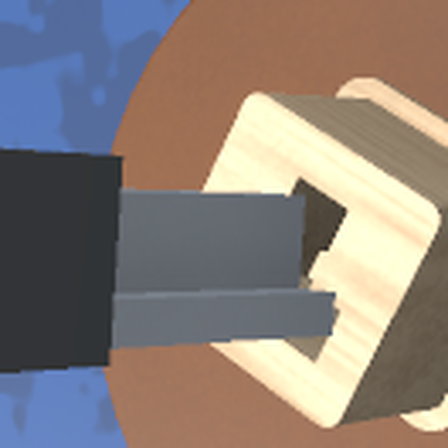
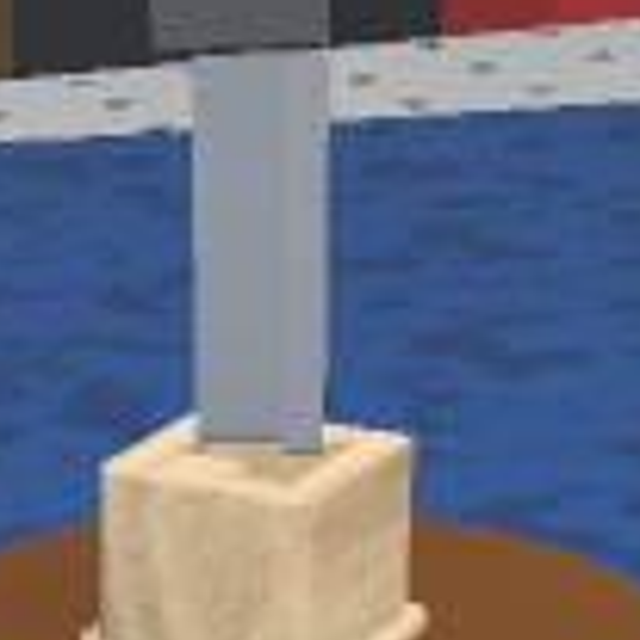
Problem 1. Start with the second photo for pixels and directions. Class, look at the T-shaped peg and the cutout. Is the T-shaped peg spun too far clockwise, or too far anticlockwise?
anticlockwise
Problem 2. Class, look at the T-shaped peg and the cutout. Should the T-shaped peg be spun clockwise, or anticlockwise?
clockwise
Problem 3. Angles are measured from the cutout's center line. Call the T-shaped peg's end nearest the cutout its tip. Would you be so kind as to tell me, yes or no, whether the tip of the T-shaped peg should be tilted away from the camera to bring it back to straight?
No
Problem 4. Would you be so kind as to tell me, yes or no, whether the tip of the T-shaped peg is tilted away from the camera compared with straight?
Yes
